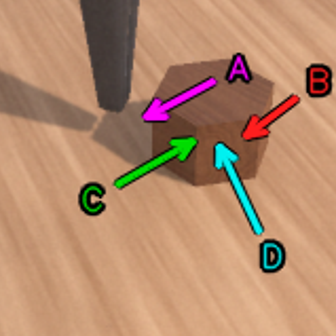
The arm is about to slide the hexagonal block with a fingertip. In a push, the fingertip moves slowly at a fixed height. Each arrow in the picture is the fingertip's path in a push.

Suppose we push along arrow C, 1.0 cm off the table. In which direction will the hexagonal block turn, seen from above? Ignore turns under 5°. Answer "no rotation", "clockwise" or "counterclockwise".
no rotation
